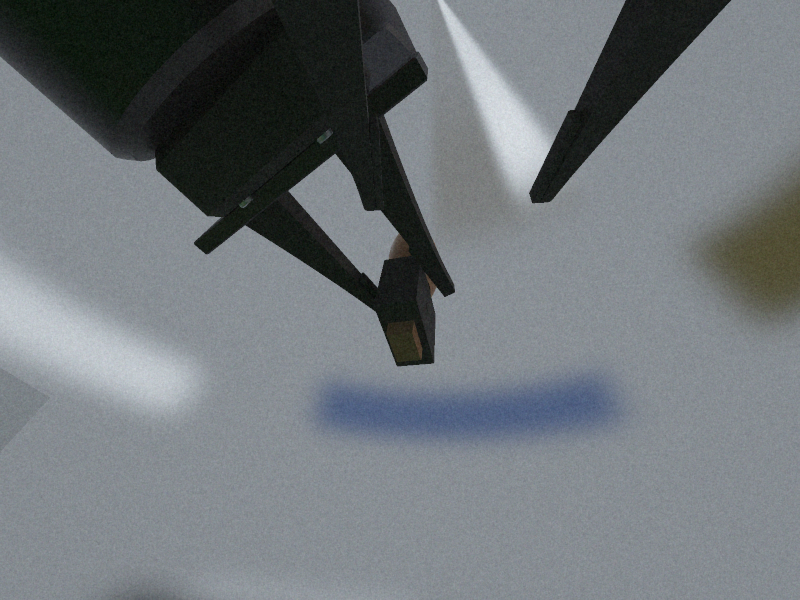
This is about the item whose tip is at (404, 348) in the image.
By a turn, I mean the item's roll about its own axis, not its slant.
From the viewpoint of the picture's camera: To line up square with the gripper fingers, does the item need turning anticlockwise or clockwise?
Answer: anticlockwise

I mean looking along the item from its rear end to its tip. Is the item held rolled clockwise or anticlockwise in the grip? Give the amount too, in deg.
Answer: anticlockwise, 21.7 deg

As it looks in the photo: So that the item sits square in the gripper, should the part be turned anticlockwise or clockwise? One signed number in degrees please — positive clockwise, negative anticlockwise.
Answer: -21.7

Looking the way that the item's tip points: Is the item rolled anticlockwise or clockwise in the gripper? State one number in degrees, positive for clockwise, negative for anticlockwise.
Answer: -21.7
